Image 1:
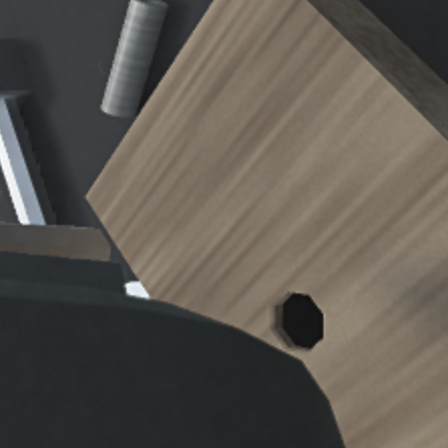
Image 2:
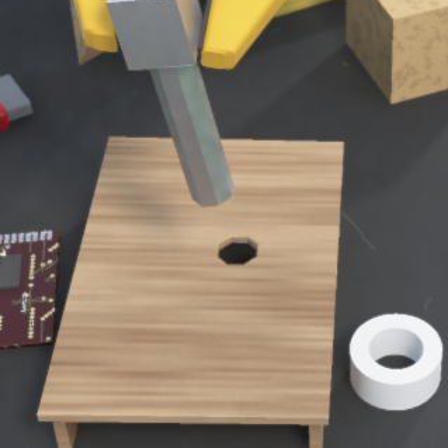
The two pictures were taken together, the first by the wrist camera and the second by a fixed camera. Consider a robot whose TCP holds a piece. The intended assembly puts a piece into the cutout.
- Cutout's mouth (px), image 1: (296, 321)
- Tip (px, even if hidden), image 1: (90, 255)
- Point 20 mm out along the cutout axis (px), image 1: (216, 335)
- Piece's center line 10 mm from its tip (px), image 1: (48, 254)
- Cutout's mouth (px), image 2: (237, 249)
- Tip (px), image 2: (213, 193)
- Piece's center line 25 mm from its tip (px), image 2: (189, 116)
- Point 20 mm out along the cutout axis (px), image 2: (233, 195)
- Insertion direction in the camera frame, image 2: [-0.05, 0.76, 0.65]
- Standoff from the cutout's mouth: 37.8 mm
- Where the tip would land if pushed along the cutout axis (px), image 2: (222, 299)
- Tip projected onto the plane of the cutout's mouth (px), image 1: (244, 238)
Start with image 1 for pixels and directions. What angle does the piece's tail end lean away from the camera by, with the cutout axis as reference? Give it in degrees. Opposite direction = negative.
-7
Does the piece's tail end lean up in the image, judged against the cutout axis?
Yes
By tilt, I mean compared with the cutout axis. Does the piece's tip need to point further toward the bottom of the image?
No
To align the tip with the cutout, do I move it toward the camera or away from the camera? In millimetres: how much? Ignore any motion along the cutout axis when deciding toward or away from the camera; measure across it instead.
8.2 mm toward
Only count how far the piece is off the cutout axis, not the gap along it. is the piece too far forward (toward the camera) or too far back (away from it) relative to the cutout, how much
too far back, 8.2 mm
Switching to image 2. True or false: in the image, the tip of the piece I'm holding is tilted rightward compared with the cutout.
True
